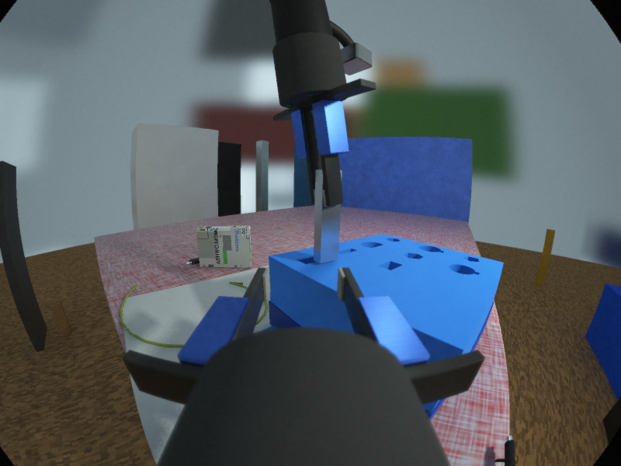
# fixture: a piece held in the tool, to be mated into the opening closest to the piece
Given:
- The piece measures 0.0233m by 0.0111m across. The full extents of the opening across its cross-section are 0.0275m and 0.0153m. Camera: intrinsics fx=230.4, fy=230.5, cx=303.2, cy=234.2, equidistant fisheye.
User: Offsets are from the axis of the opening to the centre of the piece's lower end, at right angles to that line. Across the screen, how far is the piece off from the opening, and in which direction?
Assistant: 14 mm to the right
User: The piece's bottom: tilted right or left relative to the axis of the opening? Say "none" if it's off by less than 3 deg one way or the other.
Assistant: none
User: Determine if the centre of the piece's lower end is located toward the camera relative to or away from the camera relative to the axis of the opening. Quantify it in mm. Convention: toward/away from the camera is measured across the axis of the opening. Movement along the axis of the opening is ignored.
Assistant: Unclear from this view: somewhere between 12 mm toward and 2 mm away. A closer look or another angle would help.
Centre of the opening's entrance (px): [312, 259]
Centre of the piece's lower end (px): [325, 260]
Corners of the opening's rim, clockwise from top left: [297, 259], [317, 255], [326, 258], [306, 263]
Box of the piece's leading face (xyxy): [314, 257, 337, 263]
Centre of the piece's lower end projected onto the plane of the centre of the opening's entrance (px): [325, 262]
